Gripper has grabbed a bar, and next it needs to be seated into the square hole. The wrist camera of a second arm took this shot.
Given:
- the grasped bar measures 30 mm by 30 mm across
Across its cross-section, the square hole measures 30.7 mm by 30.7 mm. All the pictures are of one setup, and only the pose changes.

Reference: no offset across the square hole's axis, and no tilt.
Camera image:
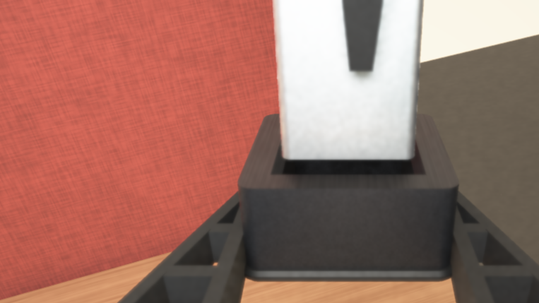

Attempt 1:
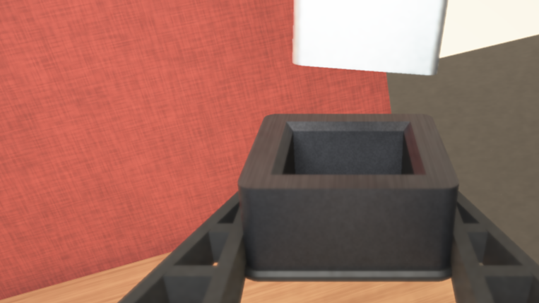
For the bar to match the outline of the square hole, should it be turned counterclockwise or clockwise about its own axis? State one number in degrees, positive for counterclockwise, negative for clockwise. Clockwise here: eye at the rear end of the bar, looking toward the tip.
0

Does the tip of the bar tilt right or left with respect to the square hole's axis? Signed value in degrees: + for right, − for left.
-4

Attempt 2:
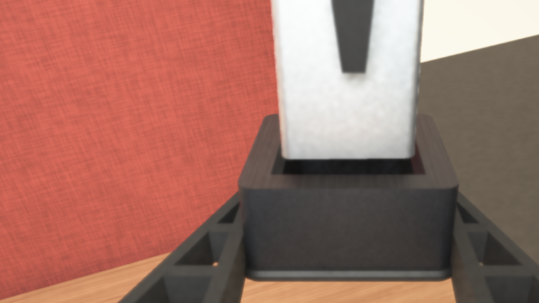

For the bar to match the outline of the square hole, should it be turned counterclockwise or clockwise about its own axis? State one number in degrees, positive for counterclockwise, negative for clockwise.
-1

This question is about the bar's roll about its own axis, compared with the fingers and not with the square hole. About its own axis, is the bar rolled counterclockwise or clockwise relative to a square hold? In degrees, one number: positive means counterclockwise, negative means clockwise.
5

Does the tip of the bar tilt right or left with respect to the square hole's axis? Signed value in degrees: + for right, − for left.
0

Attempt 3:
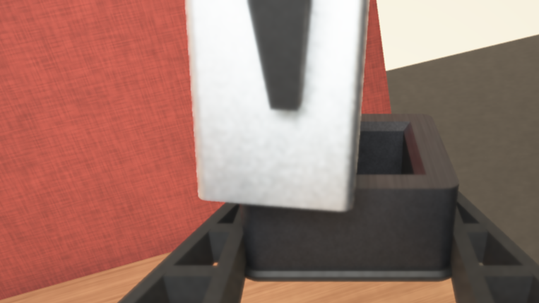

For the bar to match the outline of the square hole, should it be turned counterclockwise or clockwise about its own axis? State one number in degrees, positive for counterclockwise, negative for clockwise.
3

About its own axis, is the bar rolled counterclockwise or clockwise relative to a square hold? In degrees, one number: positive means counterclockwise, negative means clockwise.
0

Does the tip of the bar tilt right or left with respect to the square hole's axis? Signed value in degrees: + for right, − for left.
-4
